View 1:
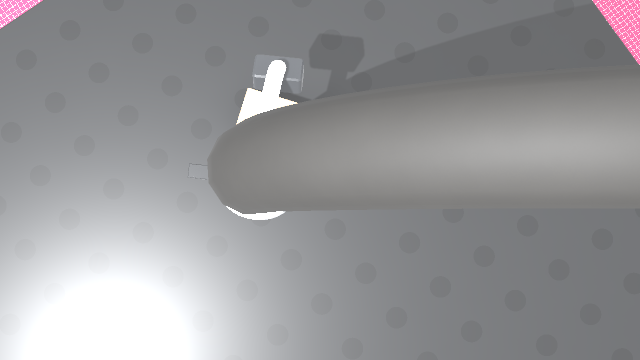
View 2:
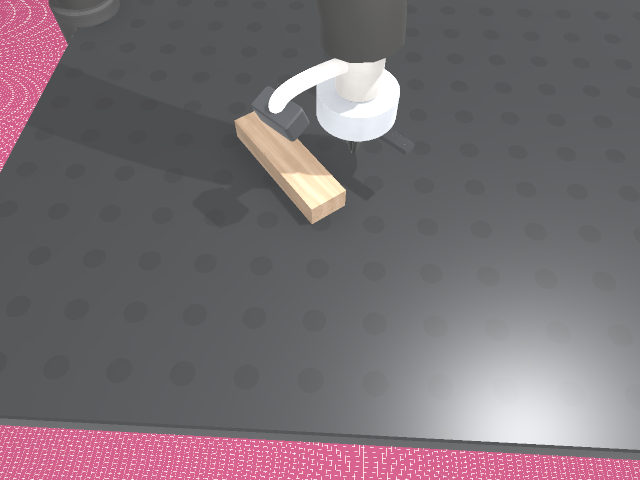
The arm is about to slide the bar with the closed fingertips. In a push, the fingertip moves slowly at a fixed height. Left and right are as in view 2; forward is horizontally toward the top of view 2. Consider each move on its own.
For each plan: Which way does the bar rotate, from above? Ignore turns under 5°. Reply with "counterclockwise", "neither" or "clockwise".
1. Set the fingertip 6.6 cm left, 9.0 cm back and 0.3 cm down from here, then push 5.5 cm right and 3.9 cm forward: counterclockwise
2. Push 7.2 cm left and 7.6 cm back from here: clockwise
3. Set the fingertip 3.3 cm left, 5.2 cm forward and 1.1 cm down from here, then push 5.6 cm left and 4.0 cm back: counterclockwise
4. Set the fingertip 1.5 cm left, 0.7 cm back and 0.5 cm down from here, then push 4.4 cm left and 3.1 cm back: clockwise
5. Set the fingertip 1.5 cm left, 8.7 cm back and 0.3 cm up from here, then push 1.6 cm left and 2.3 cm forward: neither
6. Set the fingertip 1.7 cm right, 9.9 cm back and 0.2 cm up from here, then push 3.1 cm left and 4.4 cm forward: neither
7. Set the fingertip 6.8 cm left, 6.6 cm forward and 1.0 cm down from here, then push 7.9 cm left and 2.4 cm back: counterclockwise
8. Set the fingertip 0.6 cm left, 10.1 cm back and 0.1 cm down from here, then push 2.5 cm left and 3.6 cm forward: neither
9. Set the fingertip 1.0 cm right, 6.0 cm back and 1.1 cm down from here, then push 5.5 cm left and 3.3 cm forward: clockwise
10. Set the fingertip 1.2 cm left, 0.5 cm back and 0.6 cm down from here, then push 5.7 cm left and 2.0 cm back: clockwise
